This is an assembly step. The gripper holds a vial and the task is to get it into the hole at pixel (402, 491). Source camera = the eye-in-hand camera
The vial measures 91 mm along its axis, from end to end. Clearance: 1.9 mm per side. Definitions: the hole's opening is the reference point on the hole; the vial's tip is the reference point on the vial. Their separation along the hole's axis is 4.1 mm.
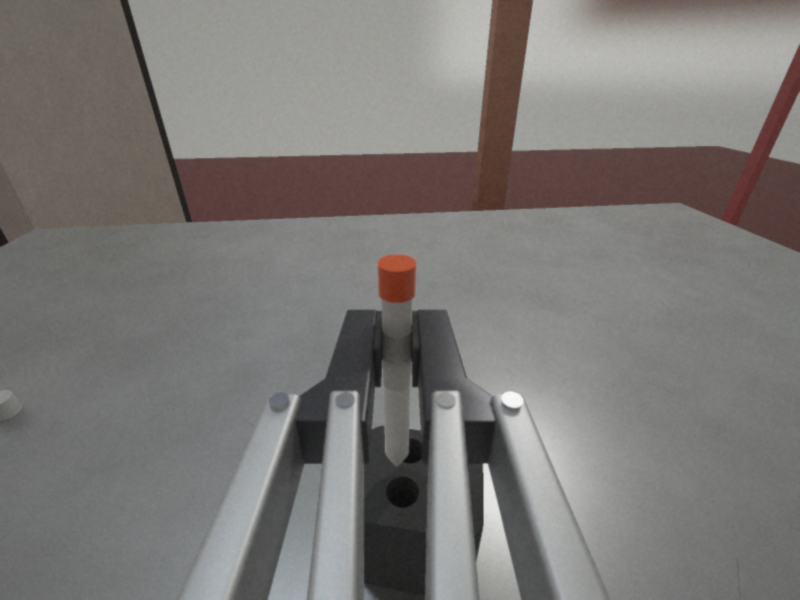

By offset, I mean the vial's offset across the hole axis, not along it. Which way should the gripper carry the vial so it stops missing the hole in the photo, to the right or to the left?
It should carry it to the right.
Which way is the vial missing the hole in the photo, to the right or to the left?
It's missing it to the left.
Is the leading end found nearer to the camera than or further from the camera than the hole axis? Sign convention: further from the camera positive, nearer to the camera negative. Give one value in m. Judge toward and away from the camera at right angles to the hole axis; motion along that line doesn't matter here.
0.009
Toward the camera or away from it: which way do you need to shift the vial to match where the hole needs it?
Toward
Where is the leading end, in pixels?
x=396, y=463
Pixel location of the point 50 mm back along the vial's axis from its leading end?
x=396, y=370
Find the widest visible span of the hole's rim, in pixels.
33 px
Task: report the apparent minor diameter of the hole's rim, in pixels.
31 px
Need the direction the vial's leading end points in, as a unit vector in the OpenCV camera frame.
[0.00, 0.85, 0.52]
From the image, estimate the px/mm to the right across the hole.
2.5
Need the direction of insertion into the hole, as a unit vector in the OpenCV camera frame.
[0.00, 0.85, 0.52]
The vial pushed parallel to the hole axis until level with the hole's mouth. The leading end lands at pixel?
x=396, y=470
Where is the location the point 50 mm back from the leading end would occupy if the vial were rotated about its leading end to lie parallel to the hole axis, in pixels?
x=396, y=370
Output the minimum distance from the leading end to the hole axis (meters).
0.010 m
